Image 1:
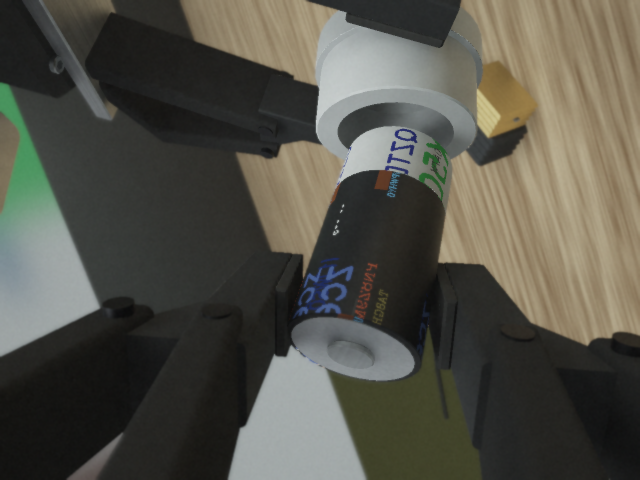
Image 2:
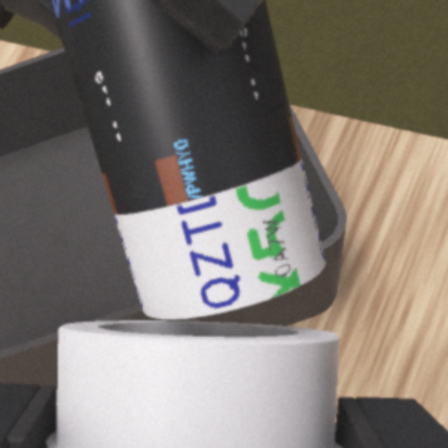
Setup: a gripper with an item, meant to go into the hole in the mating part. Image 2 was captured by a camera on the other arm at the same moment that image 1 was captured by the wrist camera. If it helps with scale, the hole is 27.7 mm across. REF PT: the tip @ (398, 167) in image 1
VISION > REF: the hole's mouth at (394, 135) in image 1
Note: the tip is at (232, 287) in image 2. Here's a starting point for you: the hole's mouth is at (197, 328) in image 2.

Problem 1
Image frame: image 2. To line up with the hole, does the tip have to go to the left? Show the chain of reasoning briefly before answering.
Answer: Tip at (232, 287), hole at (197, 328)
Gap along the axis ≈ 5.9 mm
Pushed straight in, it lands at (231, 328)
Its miss has a component of 34.1 px to the right
Scale that way ≈ 7.19 px/mm
Offset = 34.1 / 7.19 = 4.7 mm
Answer: Yes
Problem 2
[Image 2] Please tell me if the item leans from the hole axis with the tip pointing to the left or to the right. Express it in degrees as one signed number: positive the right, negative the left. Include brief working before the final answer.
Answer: Tip at (232, 287)
30 mm back along its center line: (175, 70)
If it were straight, that would be at (240, 68)
The difference has a component of 64.6 px to the left
At about 7.54 px/mm, that's 64.6 / 7.54 = 8.6 mm
Its rear end leans asin(8.6 / 30) = 17° that way, so its tip points to the right
Answer: +17
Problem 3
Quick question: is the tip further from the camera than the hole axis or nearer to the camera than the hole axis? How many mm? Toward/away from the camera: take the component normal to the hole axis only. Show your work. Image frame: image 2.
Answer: Image 2: tip at (232, 287), hole at (197, 328)
Image 1: tip at (398, 167), hole at (394, 135)
Let g be the gap along the axis, d the offset away from image 2's camera, and s the offset to the right in image 2
s ≈ 4.7 mm
In image 2 it looks 6.0 mm out along the axis: 1.0 g + 0.07 d = 6.0
In image 1 it looks 1.3 mm across the axis (right is positive): 0.98 d - 0.22 s = 1.3
Solving: g = 5.8 mm, d = 2.4 mm
Answer: 2.4 mm further
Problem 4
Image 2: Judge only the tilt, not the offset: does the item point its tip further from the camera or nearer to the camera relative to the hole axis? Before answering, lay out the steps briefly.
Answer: If it were straight, the item would be seen about 89° from end-on
It's seen about 77° from end-on
Its rear end leans 89 - 77 = 12° nearer to the camera, so its tip points further from the camera
Answer: Further
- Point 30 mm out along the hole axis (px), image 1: (389, 255)
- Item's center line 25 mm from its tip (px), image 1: (378, 246)
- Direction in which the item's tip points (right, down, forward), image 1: [0.26, -0.76, 0.59]
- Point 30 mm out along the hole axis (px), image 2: (204, 108)
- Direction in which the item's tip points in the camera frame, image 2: [0.28, 0.92, 0.27]
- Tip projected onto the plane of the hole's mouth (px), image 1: (399, 146)
